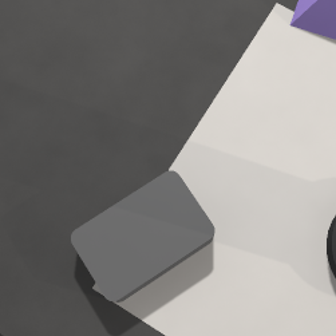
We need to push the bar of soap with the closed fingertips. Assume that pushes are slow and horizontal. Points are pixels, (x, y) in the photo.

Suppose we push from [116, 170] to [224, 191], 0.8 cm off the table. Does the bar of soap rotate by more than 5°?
Yes.
